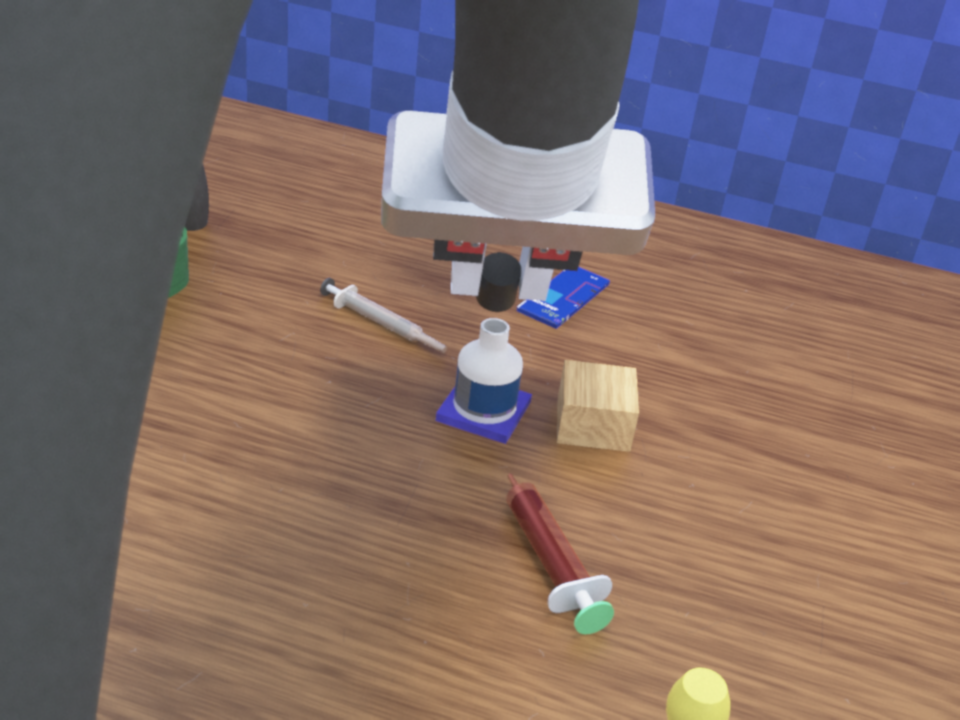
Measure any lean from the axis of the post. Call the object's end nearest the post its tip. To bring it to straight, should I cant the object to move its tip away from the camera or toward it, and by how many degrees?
Tip toward the camera, 21°

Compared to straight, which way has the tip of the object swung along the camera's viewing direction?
Away from the camera

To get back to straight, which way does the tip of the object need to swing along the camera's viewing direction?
Toward the camera

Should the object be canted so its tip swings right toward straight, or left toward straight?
Right

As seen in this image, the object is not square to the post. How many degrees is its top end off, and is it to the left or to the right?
2 degrees, to the right

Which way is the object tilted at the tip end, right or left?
Left

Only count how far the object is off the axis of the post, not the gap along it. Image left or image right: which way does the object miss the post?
Image left

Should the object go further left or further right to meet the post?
right

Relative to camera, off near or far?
Near

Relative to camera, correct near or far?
Far

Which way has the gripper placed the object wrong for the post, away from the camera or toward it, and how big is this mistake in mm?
Toward the camera, 3.7 mm.
